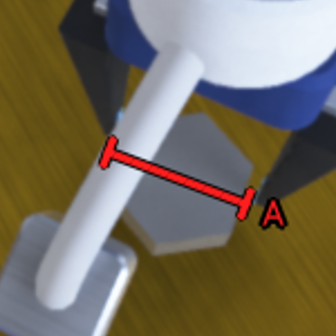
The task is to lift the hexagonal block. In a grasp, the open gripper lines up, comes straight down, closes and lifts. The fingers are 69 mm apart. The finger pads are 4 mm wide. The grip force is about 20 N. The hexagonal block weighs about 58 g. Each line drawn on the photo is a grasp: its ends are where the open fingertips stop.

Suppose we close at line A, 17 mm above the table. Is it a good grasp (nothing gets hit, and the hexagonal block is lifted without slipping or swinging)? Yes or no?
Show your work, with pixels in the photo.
Open fingertips: [108, 152] and [245, 203]
Way in: clear.
The fingers overlap it by 4 mm from their tips.
Width at the pads: 59 mm
Once gripped, the pads press on it head-on.
Weight: about 58 g
Center of mass: [179, 183], 1 mm horizontally from the middle of where it's gripped
The pads can hold that.
Answer: Yes
